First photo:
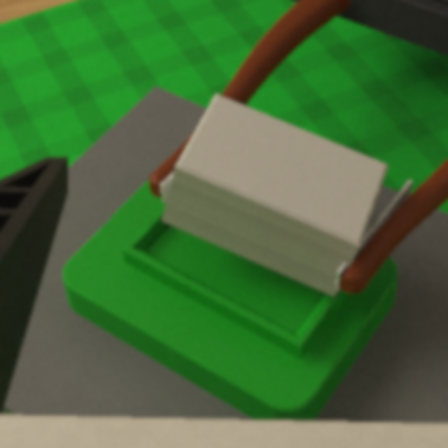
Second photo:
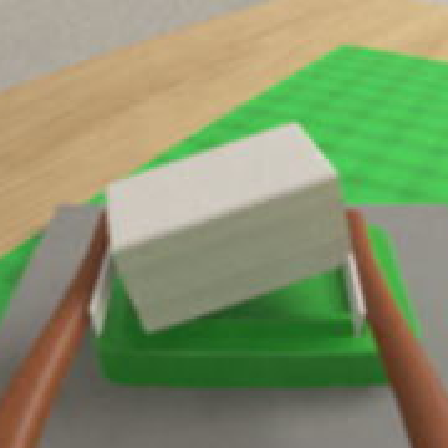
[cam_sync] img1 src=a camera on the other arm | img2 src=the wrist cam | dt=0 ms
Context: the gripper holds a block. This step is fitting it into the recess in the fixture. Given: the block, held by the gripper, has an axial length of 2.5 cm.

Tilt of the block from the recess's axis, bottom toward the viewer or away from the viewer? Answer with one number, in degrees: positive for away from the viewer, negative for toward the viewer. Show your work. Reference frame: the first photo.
Bottom at [263, 220]
20 mm back along its center line: [280, 176]
If it were straight, that would be at [263, 170]
The difference has a component of 4.4 px toward the viewer
At about 2.7 px/mm, that's 4.4 / 2.7 = 1.6 mm
Its rear end leans asin(1.6 / 20) = 5° that way, so its bottom points away from the viewer
Final answer: 5

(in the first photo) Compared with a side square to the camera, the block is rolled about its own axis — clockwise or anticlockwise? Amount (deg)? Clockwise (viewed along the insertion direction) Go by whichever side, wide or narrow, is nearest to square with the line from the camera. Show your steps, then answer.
Across its bottom, its midline runs from [184, 186] to [345, 255]
Square to the camera, that would run from [182, 189] to [346, 252]
So it's rolled about 3° clockwise
Final answer: clockwise, 3°

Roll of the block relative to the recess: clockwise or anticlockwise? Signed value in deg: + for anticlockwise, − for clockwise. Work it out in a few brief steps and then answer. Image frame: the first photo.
Across its bottom, its midline runs from [184, 186] to [345, 255]
Matched to the recess, that would run from [194, 173] to [337, 270]
So it's rolled about 14° anticlockwise
Final answer: 14

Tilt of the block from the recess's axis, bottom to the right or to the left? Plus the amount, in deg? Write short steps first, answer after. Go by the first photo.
Bottom at [263, 220]
20 mm back along its center line: [280, 176]
If it were straight, that would be at [263, 170]
The difference has a component of 16.7 px to the right
At about 3.75 px/mm, that's 16.7 / 3.75 = 4.5 mm
Its rear end leans asin(4.5 / 20) = 13° that way, so its bottom points to the left
Final answer: left, 13°

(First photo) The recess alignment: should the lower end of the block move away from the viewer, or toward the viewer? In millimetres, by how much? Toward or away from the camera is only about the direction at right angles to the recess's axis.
toward, 4.4 mm

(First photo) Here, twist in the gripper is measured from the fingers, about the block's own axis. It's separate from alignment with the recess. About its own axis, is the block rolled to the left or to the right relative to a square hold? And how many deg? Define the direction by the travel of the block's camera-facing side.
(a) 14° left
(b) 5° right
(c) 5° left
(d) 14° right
d
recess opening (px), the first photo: [246, 249]
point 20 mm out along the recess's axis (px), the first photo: [245, 201]
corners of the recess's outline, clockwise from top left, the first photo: [203, 180], [353, 252], [296, 328], [141, 246]
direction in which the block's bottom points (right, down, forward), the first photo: [-0.15, 0.67, 0.73]
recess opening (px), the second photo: [245, 272]
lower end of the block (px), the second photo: [237, 263]
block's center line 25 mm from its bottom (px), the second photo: [211, 179]
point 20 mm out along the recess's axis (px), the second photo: [244, 206]
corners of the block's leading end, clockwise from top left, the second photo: [139, 263], [311, 204], [349, 262], [151, 332]
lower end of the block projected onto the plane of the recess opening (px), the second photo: [238, 287]
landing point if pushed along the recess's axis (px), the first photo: [263, 237]
